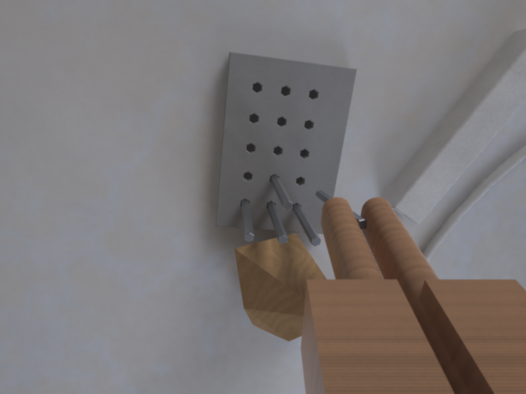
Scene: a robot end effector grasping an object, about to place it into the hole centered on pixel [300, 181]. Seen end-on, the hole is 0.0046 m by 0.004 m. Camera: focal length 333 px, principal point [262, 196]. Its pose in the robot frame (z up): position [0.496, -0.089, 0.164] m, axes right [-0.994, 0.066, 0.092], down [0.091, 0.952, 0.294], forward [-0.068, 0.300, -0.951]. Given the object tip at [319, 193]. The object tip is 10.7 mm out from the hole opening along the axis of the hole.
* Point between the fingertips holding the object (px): [354, 215]
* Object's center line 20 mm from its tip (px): [334, 205]
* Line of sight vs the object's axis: 23°
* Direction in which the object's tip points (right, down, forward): [-0.15, -0.23, 0.96]
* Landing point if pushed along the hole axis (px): [313, 187]
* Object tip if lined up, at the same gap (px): [304, 187]
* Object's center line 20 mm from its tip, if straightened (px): [331, 207]
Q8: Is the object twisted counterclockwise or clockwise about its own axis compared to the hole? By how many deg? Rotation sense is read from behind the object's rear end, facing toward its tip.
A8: Unclear from this view: probably between 18° clockwise and 12° counterclockwise. A closer look or another angle would help.
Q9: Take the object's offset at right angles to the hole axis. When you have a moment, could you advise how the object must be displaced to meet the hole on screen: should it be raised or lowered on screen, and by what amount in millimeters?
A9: Raised, 3.3 mm
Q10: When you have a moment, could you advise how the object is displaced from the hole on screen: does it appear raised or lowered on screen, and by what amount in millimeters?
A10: Lowered, 3.3 mm
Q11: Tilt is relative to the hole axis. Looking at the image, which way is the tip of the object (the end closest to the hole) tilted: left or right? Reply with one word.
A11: left
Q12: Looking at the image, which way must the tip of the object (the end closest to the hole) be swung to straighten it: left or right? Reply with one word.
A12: right
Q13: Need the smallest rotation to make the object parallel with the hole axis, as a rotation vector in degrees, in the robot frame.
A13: [-3, 4, 0]
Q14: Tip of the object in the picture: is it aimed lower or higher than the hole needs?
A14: lower
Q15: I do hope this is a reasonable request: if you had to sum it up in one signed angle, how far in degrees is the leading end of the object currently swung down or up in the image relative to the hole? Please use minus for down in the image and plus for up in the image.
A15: -3°
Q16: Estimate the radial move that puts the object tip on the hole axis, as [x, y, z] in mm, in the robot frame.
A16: [6.6, -3.8, 0.0]
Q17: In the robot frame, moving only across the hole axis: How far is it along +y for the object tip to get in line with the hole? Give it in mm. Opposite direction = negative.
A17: -3.8
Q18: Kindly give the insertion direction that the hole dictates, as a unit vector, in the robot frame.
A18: [0.00, 0.00, -1.00]
